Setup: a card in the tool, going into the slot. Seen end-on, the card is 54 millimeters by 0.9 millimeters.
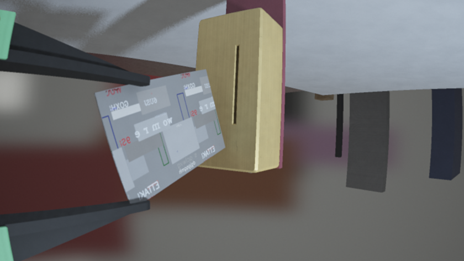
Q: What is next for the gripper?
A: Swing the card's tail end 16.9 deg up in the image and 6.6 deg away from the camera, pivoting on its tip. Turn it 7.6 deg clockwise, as seen from its tail end. Move the card 20.0 mm up in the image and 3.8 mm toward the camera. Then guide it straight in.
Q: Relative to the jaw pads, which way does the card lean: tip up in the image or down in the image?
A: Up
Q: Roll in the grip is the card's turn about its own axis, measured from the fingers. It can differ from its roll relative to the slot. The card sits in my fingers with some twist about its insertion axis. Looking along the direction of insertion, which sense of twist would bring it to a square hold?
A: Clockwise
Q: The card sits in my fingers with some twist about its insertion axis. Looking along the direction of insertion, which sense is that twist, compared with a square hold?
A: Counterclockwise
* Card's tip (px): (215, 108)
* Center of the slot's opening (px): (235, 83)
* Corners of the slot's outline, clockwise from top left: (236, 46), (238, 45), (235, 123), (232, 123)
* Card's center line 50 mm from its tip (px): (165, 130)
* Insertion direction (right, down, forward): [0.48, -0.01, 0.88]
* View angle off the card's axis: 34.3 deg
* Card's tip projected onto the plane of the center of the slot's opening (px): (223, 110)
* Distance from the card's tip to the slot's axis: 20.3 mm
